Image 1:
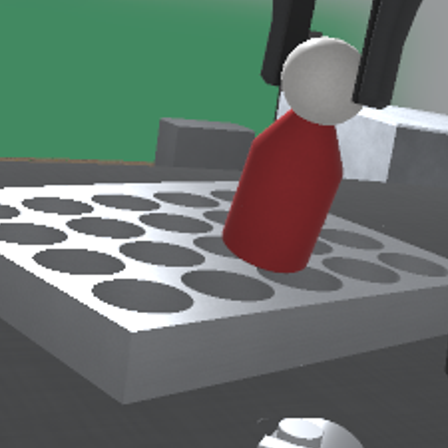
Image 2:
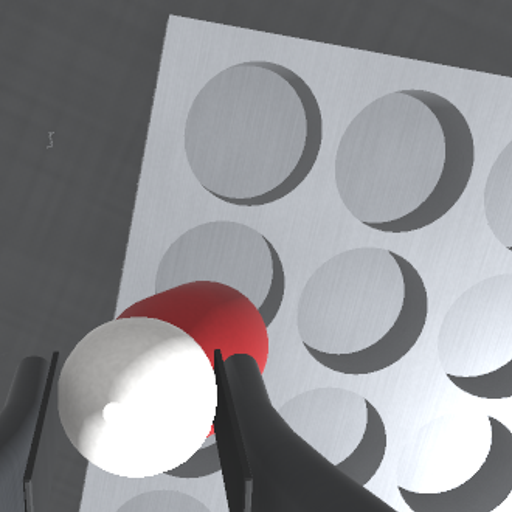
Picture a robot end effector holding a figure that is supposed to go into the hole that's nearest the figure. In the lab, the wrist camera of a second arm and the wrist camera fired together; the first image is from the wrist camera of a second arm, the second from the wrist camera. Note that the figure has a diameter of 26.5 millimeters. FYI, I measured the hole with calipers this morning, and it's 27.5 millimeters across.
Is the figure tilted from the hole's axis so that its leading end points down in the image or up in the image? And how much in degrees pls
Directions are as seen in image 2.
5° down
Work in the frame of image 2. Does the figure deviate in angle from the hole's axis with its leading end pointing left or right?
Right
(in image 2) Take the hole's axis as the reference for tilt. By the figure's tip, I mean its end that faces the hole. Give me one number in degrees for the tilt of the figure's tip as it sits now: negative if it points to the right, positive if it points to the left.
-15°
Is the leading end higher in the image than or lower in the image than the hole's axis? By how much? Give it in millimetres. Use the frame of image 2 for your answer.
10.1 mm lower
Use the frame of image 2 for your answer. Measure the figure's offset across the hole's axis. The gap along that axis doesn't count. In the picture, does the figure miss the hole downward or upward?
It misses downward in the picture.
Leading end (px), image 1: (264, 248)
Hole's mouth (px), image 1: (227, 284)
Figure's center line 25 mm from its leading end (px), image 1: (292, 173)
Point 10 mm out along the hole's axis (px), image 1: (233, 251)
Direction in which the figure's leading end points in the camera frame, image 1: [-0.24, 0.75, 0.62]
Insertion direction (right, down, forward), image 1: [-0.12, 0.90, 0.42]
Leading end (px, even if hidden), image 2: (203, 345)
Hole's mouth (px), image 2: (219, 287)
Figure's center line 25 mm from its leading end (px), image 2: (177, 365)
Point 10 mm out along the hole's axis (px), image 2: (223, 296)
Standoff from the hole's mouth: 11.0 mm
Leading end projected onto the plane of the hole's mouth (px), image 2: (199, 333)
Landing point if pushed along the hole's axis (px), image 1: (258, 283)
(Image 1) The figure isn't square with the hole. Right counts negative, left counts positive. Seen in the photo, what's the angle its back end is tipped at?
-9°
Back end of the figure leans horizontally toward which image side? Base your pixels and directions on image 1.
Right
